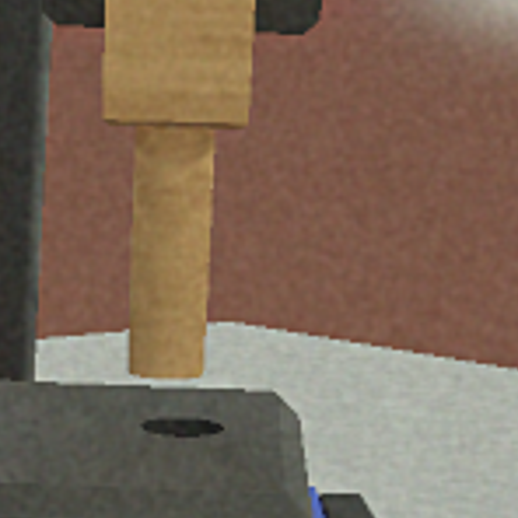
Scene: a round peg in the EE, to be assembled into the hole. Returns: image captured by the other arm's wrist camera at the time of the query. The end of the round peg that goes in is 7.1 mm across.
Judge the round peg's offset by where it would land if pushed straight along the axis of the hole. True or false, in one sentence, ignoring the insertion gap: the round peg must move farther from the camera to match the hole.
False, it must not move farther from the camera.
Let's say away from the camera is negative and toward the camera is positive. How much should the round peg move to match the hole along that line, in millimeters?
+3.6 mm
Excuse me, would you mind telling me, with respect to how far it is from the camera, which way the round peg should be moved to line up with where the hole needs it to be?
Nearer the camera
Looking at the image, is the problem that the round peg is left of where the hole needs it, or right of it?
It's left of it.
